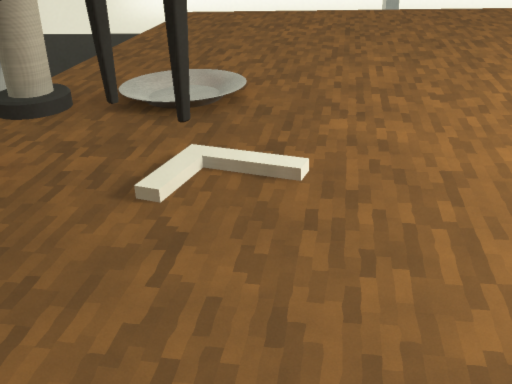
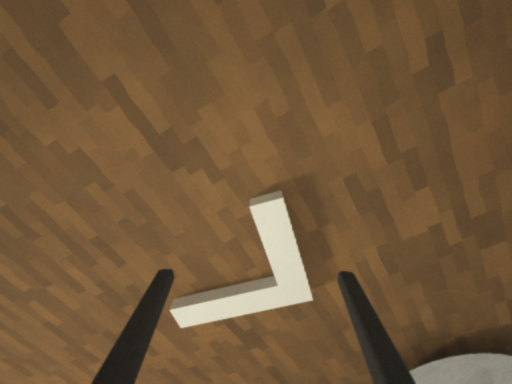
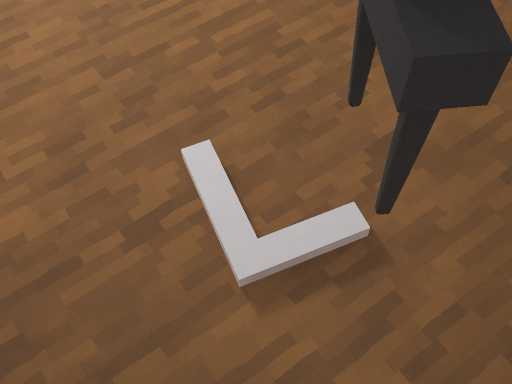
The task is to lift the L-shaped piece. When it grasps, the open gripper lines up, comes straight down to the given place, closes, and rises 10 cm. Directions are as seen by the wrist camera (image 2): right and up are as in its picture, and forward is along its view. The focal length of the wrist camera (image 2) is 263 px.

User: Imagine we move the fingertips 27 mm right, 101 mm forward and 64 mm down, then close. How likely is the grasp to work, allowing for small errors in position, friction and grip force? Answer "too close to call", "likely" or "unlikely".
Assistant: unlikely
